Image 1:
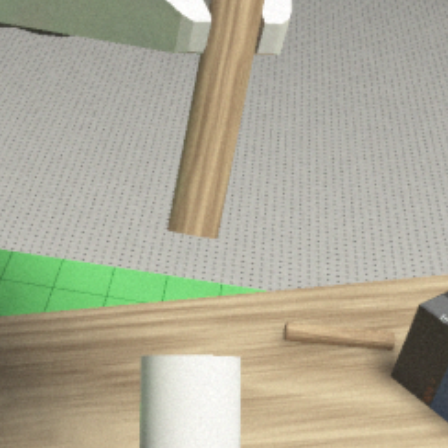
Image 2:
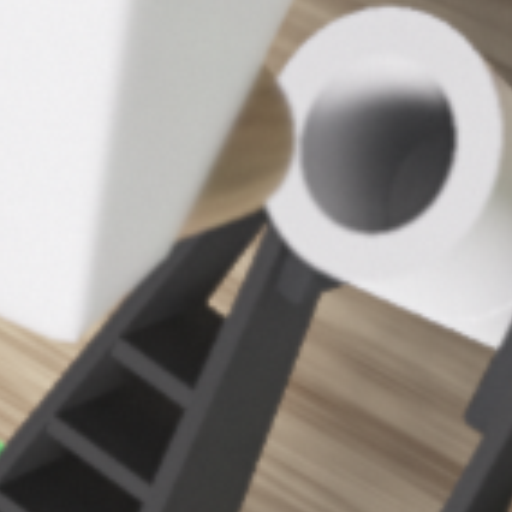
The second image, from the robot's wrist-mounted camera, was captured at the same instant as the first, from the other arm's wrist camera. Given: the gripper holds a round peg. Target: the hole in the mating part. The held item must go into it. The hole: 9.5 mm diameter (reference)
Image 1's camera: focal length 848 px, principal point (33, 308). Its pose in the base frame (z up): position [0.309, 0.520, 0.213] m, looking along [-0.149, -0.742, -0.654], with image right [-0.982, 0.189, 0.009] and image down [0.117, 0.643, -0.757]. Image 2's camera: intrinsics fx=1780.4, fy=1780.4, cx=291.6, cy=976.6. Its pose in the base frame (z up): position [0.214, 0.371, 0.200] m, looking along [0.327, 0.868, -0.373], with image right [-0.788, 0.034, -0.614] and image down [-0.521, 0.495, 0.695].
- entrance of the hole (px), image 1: (189, 356)
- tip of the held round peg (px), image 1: (192, 234)
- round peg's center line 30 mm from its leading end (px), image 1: (233, 22)
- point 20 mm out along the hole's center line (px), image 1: (190, 222)
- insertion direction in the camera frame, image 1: [-0.02, 1.00, -0.08]
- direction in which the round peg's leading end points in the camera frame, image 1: [-0.16, 0.97, 0.16]
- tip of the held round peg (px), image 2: (225, 134)
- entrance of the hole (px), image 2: (377, 146)
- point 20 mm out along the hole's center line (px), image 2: (253, 58)
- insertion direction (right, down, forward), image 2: [0.33, -0.22, 0.92]
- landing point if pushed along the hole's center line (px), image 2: (337, 199)
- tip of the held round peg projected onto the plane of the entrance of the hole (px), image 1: (191, 355)
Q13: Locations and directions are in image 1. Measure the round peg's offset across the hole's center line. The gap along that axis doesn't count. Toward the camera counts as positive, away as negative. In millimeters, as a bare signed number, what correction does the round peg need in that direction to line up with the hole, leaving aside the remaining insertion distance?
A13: -3.5
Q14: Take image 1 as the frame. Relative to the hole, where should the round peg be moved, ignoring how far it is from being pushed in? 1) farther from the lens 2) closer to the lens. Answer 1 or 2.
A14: 1
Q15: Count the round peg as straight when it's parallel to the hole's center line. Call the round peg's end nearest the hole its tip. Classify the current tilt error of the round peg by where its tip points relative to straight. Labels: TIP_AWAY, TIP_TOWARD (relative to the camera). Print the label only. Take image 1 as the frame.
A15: TIP_AWAY
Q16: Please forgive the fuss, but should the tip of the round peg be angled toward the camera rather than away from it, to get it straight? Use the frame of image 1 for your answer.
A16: Yes
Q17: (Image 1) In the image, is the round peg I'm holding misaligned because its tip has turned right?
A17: No
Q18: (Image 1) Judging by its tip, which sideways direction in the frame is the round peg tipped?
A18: Left
